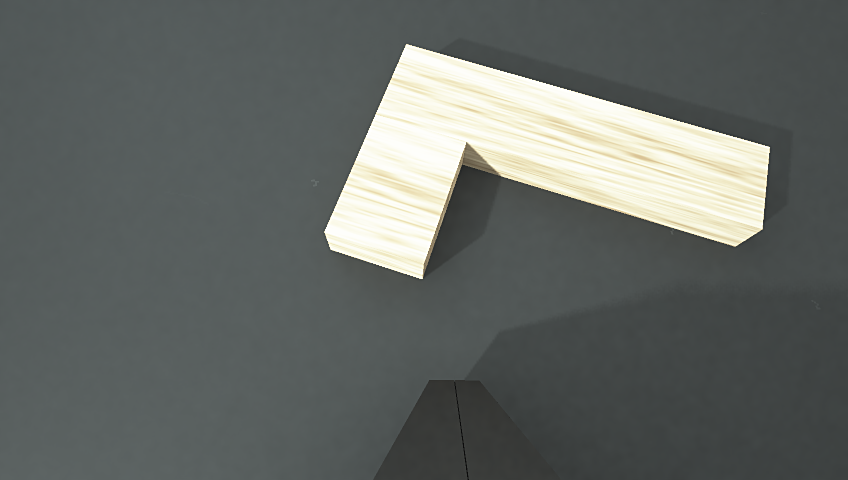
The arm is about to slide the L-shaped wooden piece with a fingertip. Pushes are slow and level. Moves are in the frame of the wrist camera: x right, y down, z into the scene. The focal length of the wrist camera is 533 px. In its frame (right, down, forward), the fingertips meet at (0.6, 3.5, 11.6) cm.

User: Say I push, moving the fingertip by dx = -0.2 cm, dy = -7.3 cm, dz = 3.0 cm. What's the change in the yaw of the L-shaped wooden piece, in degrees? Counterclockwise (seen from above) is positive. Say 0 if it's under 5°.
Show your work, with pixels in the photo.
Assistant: The push goes from (452, 400) to (437, 99).
In the photo, it goes mostly up.
The center of mass is at (524, 156).
The push's line passes left of the center of mass.
Pushing up, left of the center of mass, turns it clockwise.
Answer: -33
